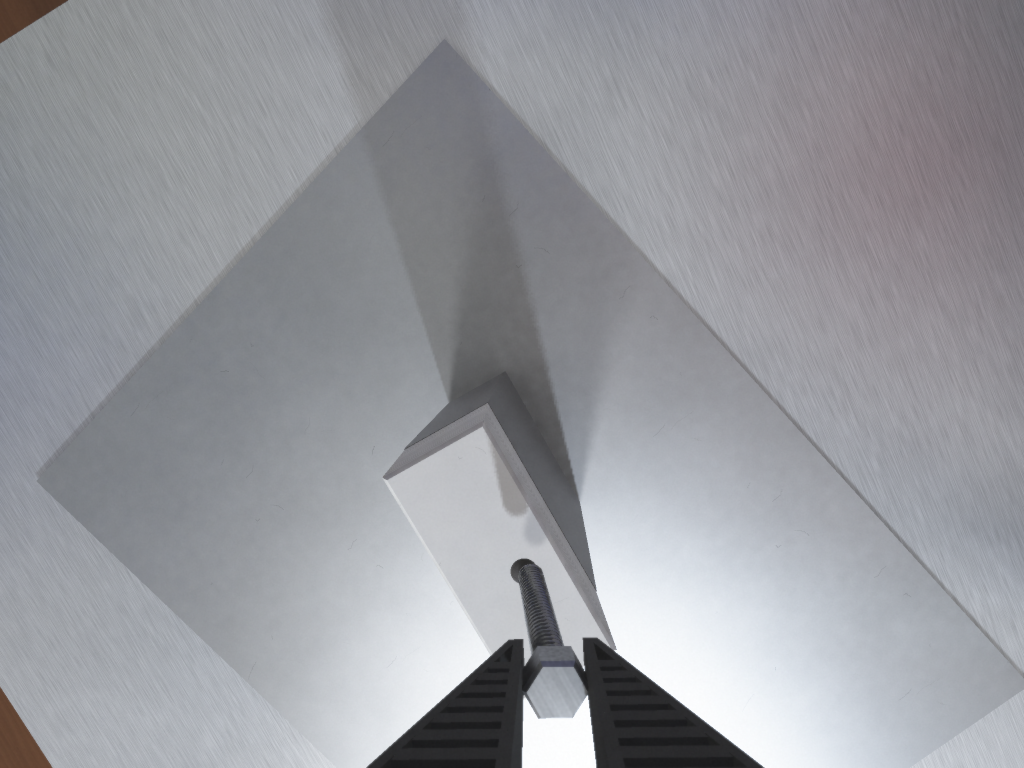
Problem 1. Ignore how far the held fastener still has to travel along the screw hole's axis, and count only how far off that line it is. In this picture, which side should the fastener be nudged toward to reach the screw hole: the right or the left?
It should be nudged toward the left.
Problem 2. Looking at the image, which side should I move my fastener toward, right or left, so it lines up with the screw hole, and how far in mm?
Left, 1.9 mm
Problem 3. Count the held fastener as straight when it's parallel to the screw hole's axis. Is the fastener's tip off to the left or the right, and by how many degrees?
The left, 3°
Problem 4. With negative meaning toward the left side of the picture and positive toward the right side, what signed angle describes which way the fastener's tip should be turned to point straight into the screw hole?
+3°
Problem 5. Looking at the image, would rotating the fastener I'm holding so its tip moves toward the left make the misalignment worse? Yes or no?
Yes
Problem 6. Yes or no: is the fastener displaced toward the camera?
Yes
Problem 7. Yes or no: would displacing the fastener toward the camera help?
No
